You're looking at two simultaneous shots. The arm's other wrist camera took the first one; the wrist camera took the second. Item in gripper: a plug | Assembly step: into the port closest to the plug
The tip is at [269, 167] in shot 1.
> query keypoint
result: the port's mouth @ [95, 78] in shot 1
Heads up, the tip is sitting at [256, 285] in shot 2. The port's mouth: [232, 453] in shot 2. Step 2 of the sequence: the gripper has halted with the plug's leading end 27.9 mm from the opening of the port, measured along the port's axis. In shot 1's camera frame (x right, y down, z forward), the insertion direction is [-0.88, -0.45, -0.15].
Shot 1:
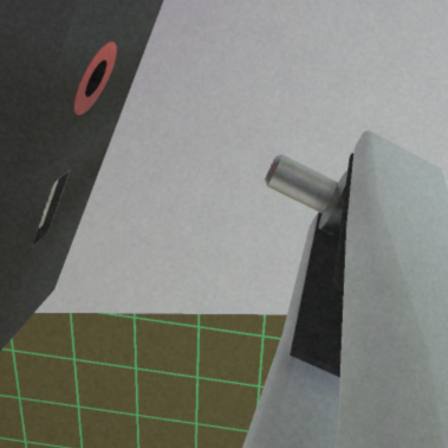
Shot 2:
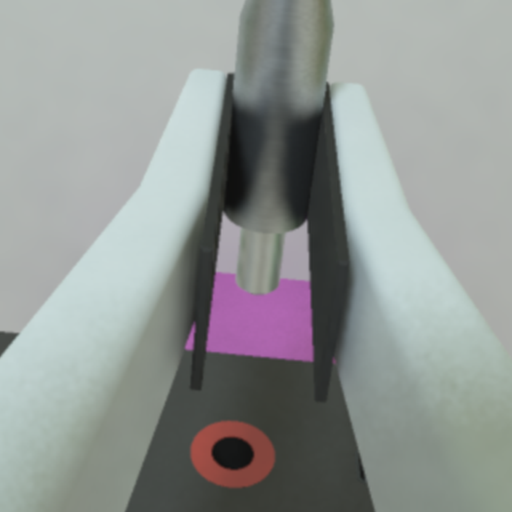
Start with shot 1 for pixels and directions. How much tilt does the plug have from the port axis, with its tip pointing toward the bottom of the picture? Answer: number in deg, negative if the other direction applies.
1
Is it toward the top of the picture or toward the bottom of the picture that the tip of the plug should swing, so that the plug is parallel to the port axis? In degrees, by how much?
Up, 1°
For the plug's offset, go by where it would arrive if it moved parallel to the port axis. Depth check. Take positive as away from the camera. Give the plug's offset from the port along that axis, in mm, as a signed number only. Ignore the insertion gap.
+2
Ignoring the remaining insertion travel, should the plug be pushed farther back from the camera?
No.
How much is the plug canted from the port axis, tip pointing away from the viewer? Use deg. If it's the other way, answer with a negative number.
-1
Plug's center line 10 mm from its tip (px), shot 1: [327, 196]
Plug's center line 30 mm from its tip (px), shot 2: [282, 62]
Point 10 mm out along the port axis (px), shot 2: [238, 399]
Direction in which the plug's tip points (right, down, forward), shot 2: [-0.08, 0.89, 0.45]
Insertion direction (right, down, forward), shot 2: [-0.08, 0.88, 0.47]
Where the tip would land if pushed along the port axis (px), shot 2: [238, 445]
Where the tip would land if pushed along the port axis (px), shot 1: [98, 80]
